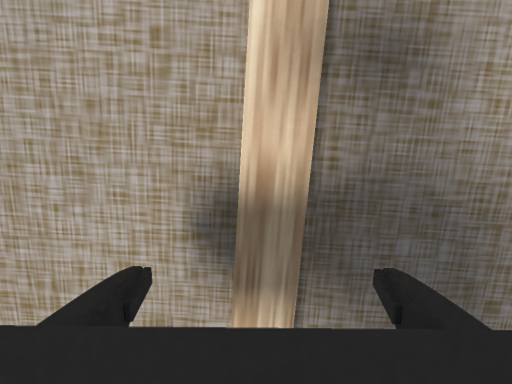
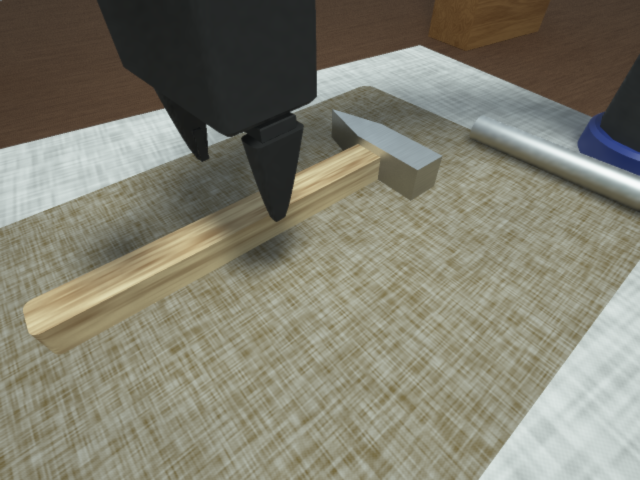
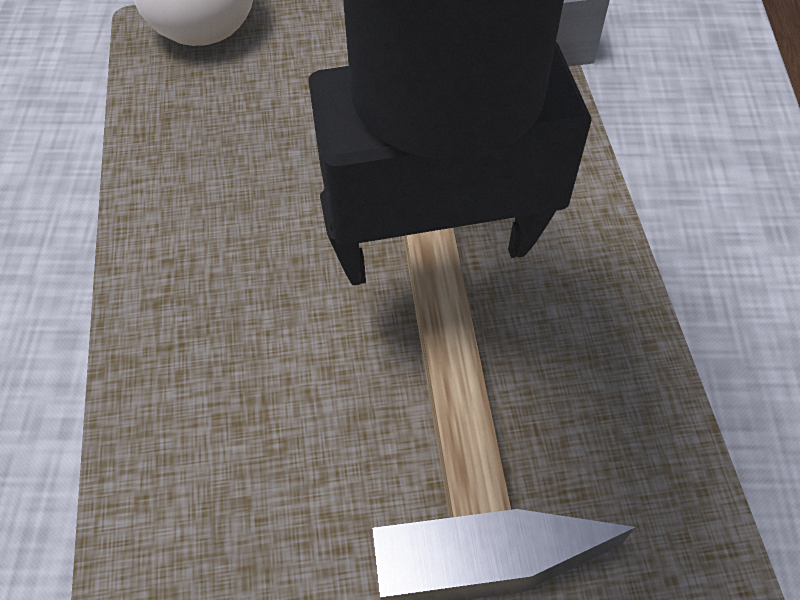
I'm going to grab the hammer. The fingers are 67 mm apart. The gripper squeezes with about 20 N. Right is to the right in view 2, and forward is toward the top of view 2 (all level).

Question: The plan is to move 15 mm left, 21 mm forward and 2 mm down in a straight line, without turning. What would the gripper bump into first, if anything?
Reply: Nothing
